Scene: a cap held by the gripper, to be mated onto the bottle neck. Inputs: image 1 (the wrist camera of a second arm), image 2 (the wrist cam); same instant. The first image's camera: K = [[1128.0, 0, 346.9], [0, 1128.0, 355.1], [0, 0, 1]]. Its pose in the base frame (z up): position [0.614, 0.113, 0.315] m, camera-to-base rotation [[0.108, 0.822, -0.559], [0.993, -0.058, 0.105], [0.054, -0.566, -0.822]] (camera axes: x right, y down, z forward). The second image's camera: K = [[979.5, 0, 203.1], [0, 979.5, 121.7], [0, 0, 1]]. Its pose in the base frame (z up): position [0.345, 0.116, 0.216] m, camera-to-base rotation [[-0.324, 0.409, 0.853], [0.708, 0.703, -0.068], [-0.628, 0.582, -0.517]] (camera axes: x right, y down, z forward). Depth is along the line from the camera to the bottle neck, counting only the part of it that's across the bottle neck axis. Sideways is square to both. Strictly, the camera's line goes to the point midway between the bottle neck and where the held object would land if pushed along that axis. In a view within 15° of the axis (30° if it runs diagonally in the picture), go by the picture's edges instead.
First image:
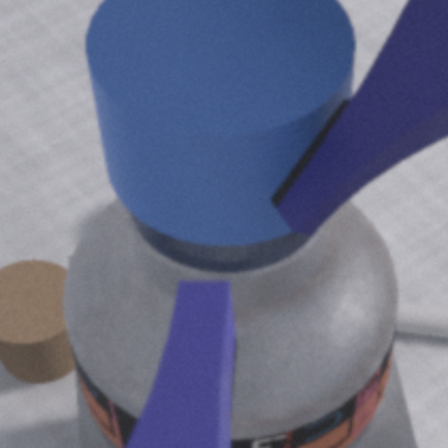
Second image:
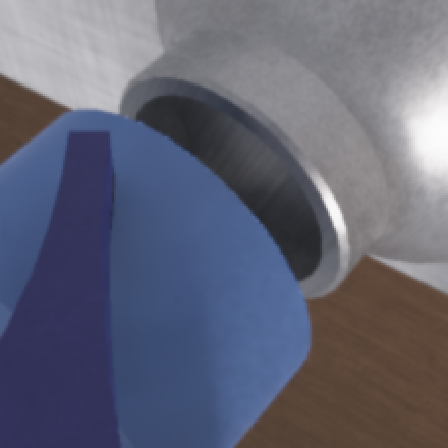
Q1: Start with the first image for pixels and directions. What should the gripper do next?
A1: It's lined up and straight, so guide it straight on.
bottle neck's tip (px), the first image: (228, 196)
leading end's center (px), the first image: (227, 154)
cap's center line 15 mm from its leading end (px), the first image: (224, 93)
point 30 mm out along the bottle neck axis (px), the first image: (222, 77)
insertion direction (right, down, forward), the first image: [-0.05, 0.57, 0.82]
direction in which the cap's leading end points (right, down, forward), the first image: [-0.05, 0.56, 0.82]
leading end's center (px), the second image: (171, 246)
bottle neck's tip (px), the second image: (223, 192)
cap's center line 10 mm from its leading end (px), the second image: (120, 298)
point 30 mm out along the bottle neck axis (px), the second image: (71, 345)
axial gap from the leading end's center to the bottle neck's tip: 11.3 mm
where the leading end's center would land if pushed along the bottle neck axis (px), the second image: (224, 193)
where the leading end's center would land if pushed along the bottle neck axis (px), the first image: (229, 195)
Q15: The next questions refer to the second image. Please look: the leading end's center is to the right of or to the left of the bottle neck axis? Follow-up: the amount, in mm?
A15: right, 0.2 mm
